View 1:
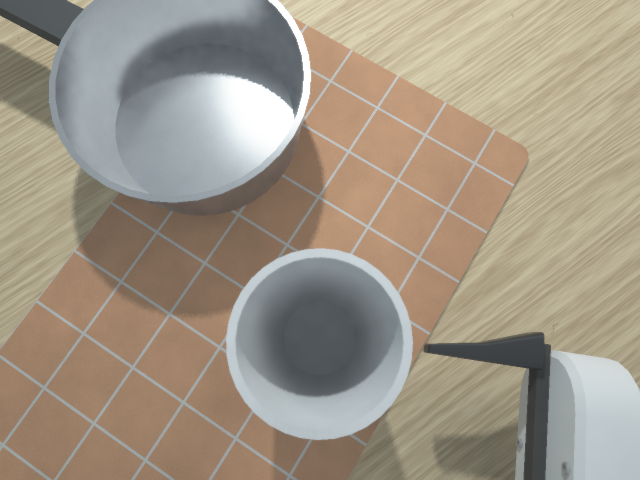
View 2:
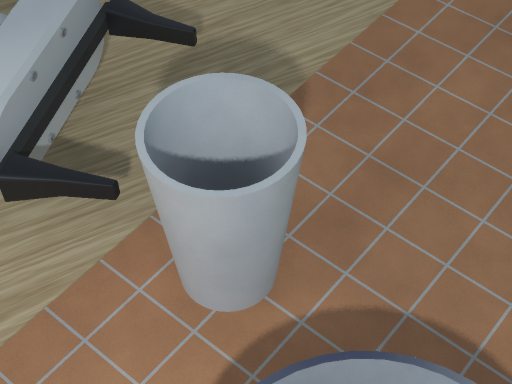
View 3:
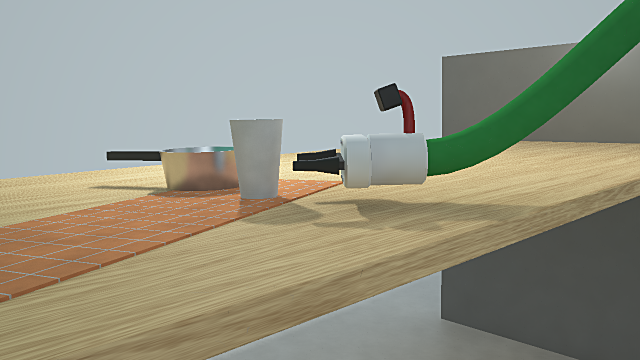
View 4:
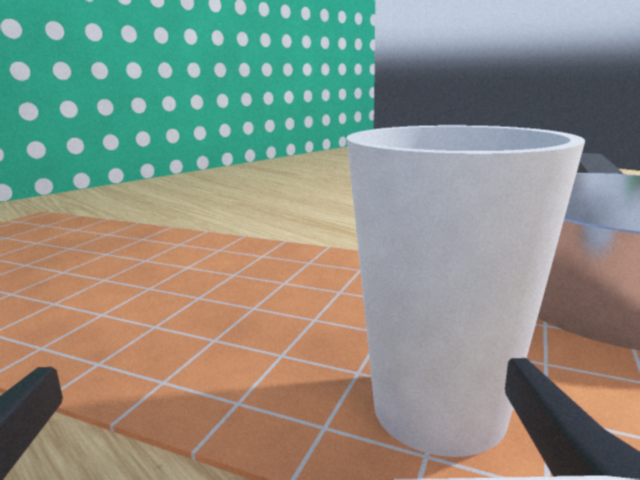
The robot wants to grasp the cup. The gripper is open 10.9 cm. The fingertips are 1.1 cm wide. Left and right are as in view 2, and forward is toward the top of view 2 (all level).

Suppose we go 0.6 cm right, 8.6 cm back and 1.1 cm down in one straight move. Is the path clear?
Yes.
